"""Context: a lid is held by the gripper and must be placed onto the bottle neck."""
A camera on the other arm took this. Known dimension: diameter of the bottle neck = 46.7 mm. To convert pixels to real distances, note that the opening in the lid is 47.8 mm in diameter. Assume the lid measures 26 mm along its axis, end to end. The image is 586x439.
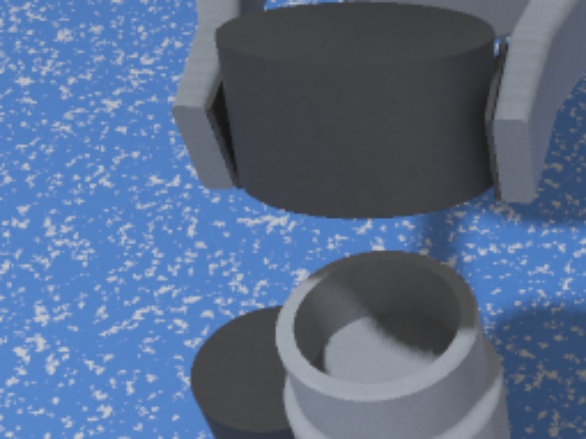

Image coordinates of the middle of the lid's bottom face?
[371, 173]
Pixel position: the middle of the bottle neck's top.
[377, 319]
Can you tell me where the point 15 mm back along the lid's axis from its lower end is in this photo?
[363, 94]
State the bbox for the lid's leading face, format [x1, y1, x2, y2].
[240, 134, 498, 219]
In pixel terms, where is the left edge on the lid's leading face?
[239, 180]
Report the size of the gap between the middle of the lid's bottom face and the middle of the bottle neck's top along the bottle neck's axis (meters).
0.0410
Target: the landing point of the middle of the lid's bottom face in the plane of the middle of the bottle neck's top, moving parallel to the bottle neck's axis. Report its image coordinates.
[404, 317]
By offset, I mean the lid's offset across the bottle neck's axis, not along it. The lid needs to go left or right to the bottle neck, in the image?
Left
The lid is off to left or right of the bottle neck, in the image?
Right
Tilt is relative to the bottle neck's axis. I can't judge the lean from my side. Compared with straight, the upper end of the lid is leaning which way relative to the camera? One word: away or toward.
away
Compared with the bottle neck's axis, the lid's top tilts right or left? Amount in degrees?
7° right
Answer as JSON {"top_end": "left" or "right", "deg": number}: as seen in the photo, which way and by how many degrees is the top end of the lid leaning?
{"top_end": "right", "deg": 7}
